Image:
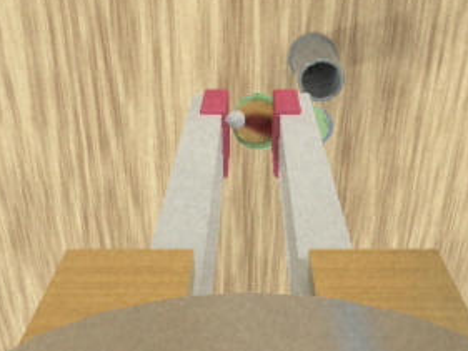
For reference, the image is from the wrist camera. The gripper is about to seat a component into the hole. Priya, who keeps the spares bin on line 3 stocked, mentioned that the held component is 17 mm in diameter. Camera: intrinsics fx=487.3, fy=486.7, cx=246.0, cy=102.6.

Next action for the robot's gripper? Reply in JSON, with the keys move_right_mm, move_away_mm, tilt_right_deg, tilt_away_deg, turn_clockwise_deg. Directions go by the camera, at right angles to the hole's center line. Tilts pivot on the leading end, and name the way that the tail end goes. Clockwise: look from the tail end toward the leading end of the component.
{"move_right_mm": 8.8, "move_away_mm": -13.6, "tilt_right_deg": 11, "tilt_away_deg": 33, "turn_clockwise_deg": 0}
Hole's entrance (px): x=321, y=80
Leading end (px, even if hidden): x=314, y=125
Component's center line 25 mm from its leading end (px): x=300, y=124
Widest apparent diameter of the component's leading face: 33 px
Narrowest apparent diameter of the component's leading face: 32 px
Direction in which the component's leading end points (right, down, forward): [0.36, 0.06, 0.93]
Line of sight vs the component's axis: 13.0 degrees
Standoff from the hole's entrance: 15.4 mm
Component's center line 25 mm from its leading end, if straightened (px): x=322, y=153
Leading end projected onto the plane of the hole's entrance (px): x=310, y=111
